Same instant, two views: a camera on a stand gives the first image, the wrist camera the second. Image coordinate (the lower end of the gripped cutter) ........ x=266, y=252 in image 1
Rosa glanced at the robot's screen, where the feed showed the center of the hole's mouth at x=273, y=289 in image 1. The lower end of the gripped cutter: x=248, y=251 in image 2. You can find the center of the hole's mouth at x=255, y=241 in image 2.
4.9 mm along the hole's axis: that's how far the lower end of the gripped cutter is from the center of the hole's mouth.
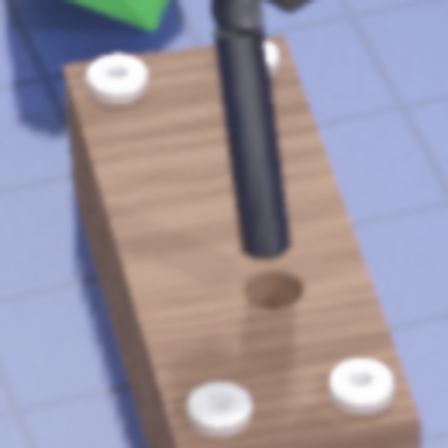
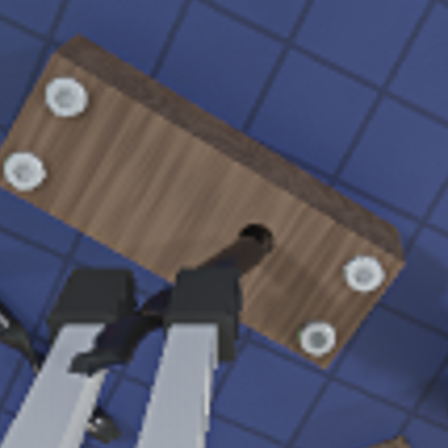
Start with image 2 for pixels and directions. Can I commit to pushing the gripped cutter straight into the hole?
Not yet. Swing the gripped cutter's rear end 17° right and 5° to the far side, pivoting on its leading end. Move the gripped cutter 0.9 mm right. Then slide it straight in.
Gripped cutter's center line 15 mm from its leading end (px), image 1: x=251, y=127
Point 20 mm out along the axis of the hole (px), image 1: x=268, y=148
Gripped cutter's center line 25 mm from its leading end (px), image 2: x=193, y=290
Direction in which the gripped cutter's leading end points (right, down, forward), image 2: [0.27, -0.22, 0.94]
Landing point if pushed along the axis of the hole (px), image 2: x=250, y=241
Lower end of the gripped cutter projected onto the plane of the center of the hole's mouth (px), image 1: x=267, y=286
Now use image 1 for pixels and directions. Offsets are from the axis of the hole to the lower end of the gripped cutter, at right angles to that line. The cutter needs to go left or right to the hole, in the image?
Right
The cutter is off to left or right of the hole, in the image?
Left
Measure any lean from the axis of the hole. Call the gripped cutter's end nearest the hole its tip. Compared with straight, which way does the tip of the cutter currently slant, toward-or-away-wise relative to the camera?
Toward the camera
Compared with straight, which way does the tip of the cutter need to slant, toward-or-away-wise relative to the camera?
Away from the camera
